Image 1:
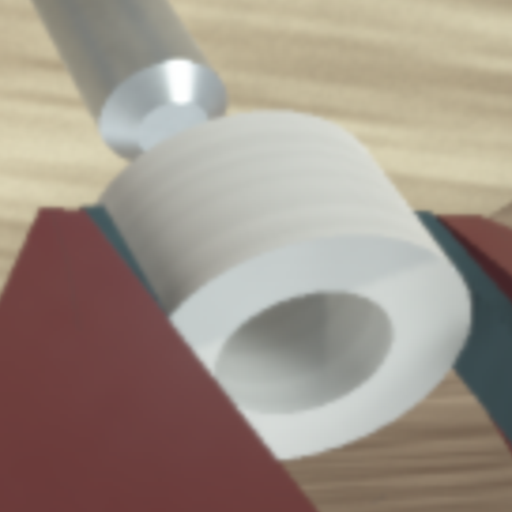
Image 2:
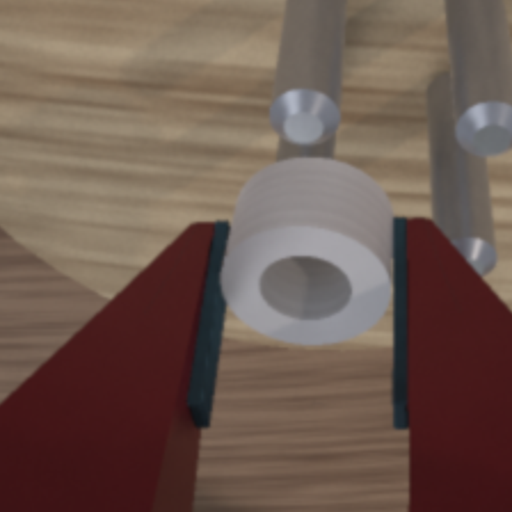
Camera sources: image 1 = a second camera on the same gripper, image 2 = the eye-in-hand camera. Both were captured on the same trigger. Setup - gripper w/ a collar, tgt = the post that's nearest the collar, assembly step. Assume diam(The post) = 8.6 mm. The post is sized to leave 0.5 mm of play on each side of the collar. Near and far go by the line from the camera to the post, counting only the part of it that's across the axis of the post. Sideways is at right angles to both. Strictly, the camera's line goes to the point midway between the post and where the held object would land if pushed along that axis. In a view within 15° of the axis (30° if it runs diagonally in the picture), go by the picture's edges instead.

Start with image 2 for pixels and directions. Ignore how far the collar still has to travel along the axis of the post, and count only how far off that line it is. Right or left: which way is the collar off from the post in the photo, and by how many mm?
Right, 2.2 mm
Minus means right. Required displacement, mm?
2.2 mm
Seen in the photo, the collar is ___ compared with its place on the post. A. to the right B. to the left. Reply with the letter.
A
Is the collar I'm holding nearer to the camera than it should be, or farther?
It's farther than it should be.
